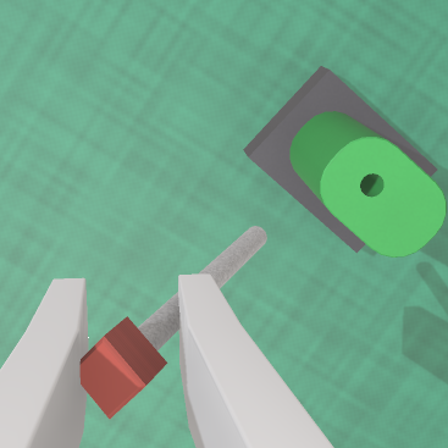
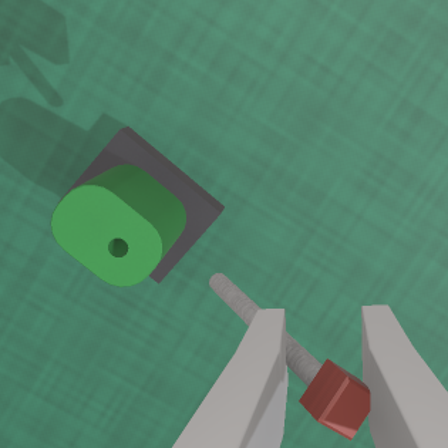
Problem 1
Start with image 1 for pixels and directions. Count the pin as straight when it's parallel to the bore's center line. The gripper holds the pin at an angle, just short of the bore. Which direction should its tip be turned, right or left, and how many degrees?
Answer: Left, 28 degrees
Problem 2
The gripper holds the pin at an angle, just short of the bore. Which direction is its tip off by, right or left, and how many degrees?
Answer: Right, 28 degrees
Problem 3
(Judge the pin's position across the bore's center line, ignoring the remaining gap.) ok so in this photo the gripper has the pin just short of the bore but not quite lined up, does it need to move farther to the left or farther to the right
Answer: farther to the right
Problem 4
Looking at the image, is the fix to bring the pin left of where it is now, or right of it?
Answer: The fix is to bring it right.
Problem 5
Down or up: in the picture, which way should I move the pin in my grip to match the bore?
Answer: up
